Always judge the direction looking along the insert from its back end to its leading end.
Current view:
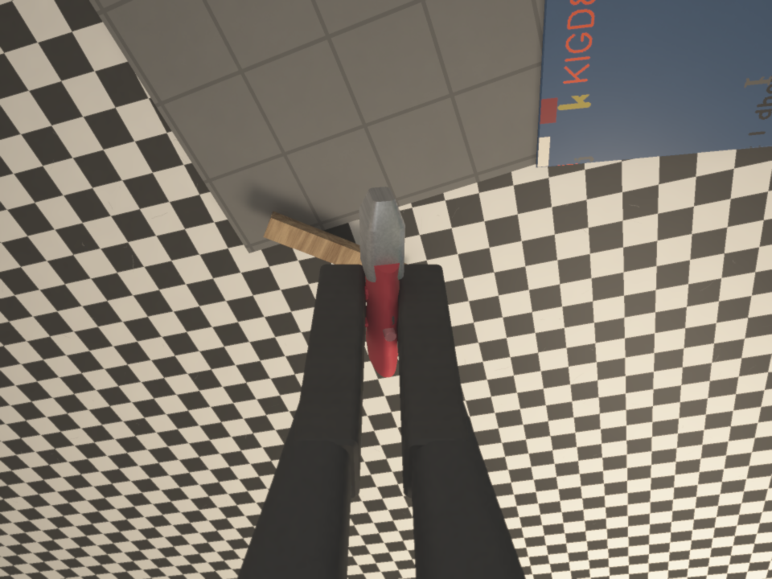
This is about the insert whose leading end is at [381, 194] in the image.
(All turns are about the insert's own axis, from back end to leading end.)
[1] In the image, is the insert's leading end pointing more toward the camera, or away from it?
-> toward

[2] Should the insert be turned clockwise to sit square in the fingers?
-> no

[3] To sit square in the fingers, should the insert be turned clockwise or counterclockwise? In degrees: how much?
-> counterclockwise, 11 degrees
